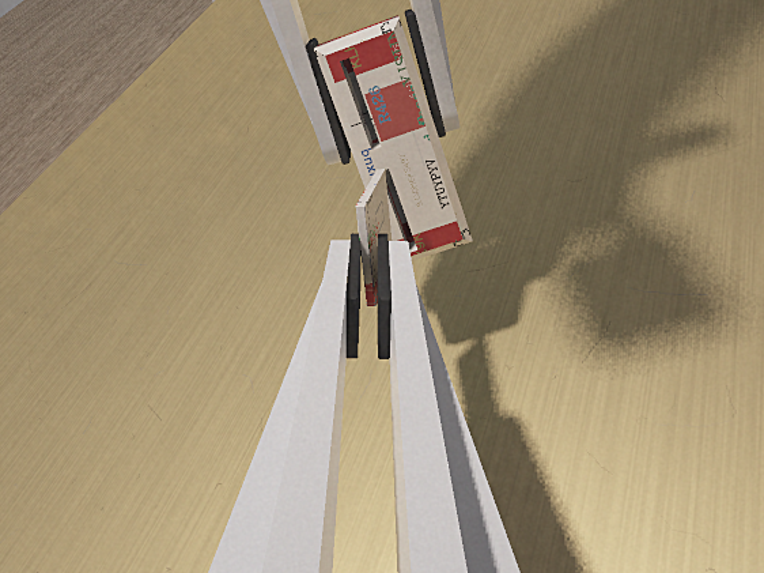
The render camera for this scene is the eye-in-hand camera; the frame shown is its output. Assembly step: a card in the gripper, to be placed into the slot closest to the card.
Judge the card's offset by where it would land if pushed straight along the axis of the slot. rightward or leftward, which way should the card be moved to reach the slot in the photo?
rightward

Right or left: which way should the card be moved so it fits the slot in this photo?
right

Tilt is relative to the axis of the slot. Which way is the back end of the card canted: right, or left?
It's canted left.

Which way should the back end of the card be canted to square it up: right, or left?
It should be canted right.

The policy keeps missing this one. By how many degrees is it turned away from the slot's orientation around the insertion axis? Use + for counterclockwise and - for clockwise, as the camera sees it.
-14°

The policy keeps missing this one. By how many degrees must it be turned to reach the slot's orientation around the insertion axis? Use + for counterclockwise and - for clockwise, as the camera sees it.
14°

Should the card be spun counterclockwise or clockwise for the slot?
Counterclockwise

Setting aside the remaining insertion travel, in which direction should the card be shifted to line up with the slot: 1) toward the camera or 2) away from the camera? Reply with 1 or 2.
2

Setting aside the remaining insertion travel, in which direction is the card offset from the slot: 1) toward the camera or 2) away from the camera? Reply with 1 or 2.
1

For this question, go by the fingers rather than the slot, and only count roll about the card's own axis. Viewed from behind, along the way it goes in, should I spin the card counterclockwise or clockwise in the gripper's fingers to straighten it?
clockwise
